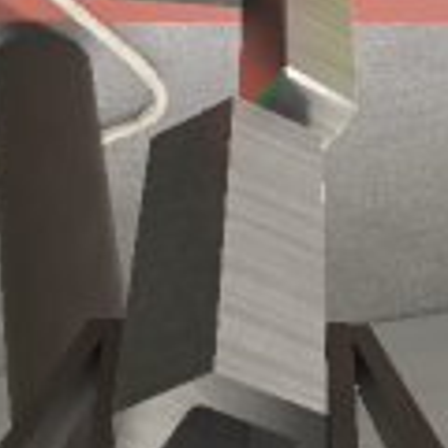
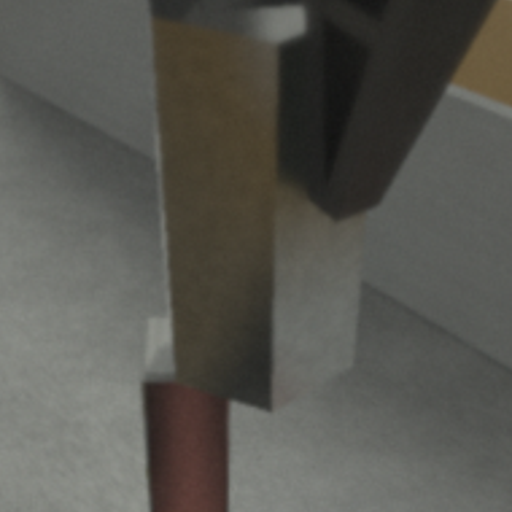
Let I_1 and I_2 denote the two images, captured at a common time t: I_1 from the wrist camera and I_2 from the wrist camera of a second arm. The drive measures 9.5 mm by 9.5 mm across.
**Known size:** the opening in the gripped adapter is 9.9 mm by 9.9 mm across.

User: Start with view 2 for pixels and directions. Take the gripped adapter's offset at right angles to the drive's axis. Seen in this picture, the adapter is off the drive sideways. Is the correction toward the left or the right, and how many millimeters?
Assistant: Toward the left, 7.5 mm

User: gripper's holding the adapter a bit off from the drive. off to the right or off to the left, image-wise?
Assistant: to the right

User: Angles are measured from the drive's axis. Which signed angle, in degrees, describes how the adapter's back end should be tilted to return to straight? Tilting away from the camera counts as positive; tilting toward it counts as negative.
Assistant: +2°

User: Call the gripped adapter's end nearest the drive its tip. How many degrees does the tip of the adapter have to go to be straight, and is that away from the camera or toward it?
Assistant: 2°, toward the camera

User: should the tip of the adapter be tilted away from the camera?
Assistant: no

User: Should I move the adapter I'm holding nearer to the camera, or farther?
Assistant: I should move it farther.

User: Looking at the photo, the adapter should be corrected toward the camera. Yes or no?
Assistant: No

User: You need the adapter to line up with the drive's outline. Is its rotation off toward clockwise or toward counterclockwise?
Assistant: It's off toward counterclockwise.

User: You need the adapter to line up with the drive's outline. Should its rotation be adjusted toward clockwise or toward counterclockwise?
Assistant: It should be adjusted toward clockwise.

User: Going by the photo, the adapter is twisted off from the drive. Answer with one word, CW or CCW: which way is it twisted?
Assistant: CCW
